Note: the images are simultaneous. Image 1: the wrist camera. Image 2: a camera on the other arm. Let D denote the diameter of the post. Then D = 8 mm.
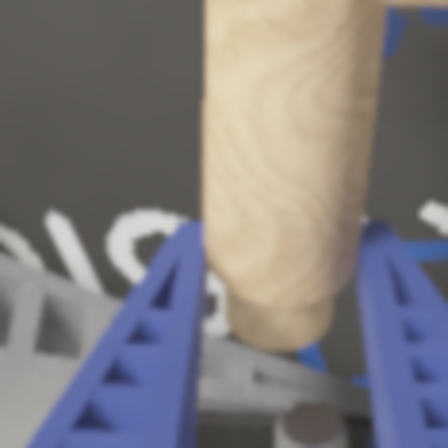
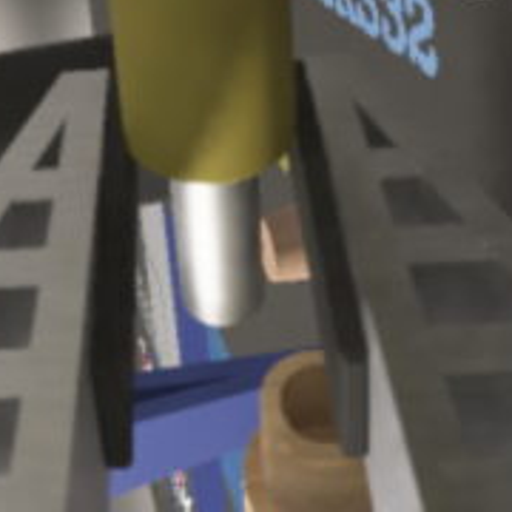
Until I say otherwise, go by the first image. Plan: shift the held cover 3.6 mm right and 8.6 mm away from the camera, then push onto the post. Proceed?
Not yet. That move goes the wrong way. Swing the held cover's rear end 3° left, pivoting on its leading end. Shift the held cover 3.6 mm right and 8.6 mm towards the camera. Then slide it straight on.
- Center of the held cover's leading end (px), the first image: (277, 311)
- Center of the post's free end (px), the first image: (310, 424)
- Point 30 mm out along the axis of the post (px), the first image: (311, 242)
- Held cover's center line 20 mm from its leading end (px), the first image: (285, 182)
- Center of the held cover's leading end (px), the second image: (323, 402)
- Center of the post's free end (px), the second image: (223, 297)
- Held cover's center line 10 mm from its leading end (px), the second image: (325, 473)
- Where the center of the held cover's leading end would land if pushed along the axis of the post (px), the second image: (320, 321)
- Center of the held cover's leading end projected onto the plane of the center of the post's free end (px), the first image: (278, 366)

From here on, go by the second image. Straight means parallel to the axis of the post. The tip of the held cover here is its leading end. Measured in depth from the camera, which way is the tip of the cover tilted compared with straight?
Toward the camera
